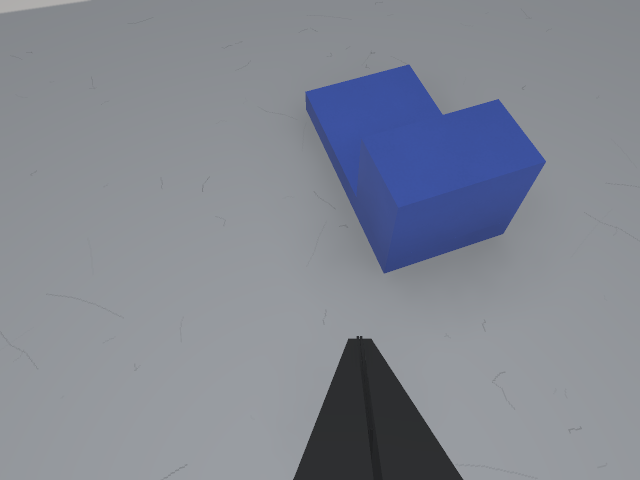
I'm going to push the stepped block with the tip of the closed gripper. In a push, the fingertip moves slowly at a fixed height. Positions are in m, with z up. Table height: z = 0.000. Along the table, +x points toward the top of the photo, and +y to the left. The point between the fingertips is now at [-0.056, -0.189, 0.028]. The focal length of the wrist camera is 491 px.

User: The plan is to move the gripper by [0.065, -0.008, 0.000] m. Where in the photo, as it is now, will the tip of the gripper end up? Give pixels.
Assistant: [374, 192]

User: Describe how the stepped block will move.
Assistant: It slides along with almost no turn.
